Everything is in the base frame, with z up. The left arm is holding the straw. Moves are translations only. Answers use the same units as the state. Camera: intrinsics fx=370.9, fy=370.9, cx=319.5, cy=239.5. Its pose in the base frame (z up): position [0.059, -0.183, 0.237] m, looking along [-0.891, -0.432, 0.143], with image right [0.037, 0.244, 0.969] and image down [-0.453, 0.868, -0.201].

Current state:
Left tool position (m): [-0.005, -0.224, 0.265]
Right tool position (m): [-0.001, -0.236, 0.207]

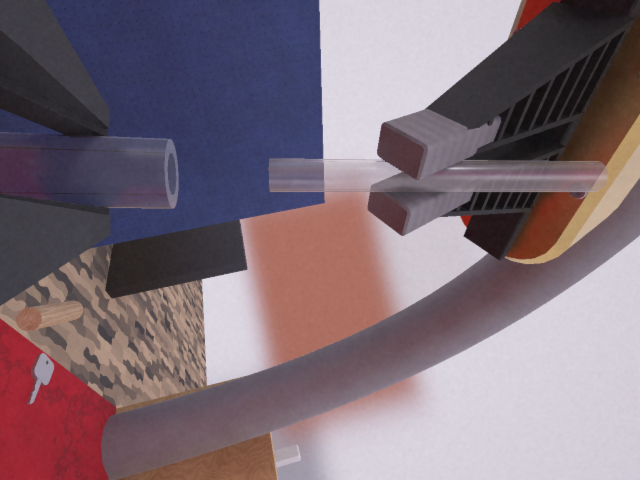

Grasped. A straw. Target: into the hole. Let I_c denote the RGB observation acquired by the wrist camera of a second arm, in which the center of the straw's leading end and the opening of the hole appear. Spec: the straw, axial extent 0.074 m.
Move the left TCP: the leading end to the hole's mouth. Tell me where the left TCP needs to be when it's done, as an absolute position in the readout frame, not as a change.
[-0.001, -0.225, 0.246]
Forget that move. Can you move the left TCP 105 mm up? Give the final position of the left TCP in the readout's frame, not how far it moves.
[-0.005, -0.224, 0.370]
